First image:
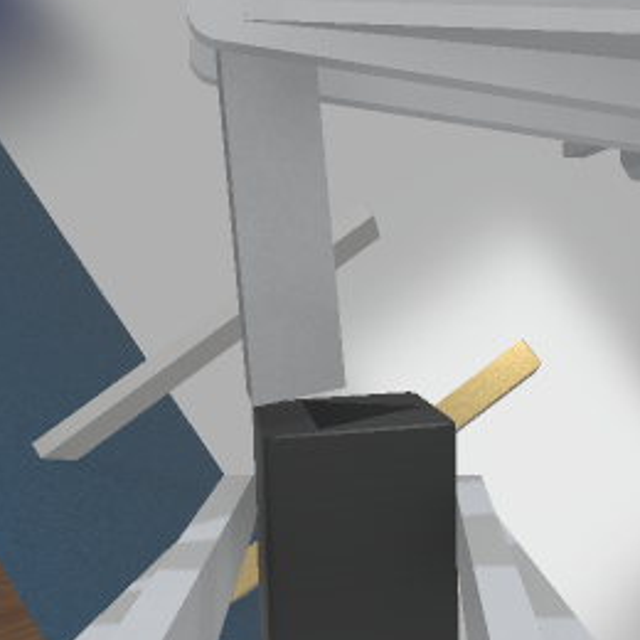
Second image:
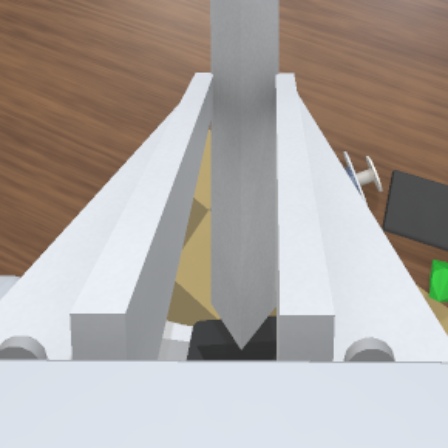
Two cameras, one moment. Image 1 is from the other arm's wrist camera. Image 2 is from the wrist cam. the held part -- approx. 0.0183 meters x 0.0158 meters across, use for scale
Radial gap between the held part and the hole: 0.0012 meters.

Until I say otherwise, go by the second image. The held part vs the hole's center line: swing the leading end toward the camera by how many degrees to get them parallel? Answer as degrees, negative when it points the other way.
-2.7
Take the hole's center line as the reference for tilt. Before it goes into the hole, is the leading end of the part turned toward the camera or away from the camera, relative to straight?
toward
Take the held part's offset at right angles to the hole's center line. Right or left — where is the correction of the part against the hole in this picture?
Left
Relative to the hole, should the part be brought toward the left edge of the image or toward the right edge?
It should be brought toward the left edge.
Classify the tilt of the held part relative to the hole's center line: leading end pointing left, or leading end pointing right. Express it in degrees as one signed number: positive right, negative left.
-4.0
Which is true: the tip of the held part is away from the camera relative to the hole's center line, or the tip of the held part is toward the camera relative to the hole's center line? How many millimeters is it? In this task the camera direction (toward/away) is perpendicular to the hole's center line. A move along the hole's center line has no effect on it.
away, 10 mm
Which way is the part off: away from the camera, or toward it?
away
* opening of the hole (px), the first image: (348, 411)
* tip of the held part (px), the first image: (282, 395)
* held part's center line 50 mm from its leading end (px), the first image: (253, 88)
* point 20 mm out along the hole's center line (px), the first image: (345, 290)
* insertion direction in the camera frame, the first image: [0.02, 1.00, 0.08]
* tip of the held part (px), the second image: (243, 317)
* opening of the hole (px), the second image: (239, 365)
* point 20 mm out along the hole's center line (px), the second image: (233, 287)
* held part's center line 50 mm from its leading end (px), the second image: (243, 129)
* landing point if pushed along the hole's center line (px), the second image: (244, 329)
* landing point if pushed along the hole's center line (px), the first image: (283, 414)
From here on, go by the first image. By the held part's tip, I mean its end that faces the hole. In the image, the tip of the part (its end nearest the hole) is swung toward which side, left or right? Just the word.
right
